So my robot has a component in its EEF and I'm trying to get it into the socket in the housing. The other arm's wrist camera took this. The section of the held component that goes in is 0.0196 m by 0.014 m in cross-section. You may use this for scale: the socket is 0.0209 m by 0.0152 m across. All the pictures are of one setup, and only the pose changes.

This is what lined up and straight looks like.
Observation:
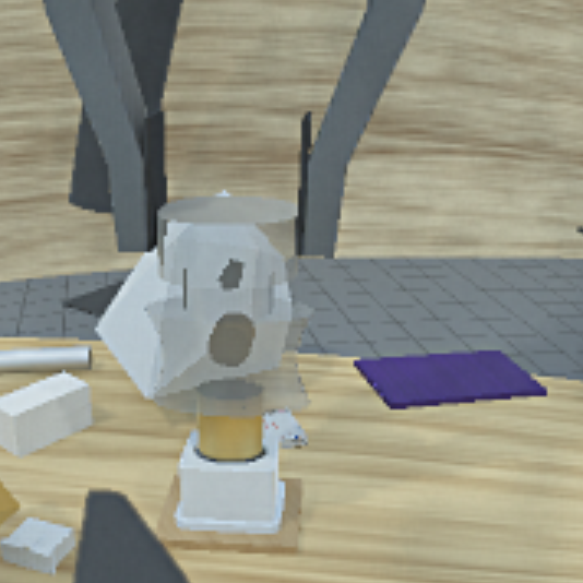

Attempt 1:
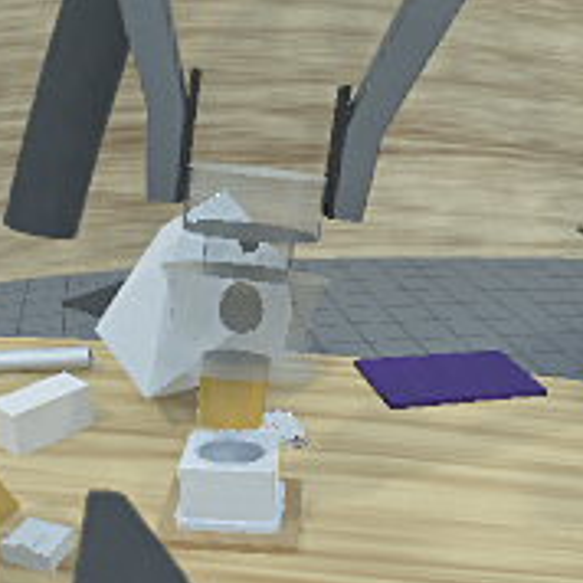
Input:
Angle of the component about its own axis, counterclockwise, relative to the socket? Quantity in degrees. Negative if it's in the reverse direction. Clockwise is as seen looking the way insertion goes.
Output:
7
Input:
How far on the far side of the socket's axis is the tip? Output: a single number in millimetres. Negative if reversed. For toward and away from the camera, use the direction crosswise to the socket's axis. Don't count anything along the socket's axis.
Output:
-1.9
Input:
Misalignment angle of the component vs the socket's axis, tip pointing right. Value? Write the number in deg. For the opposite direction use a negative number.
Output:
-6
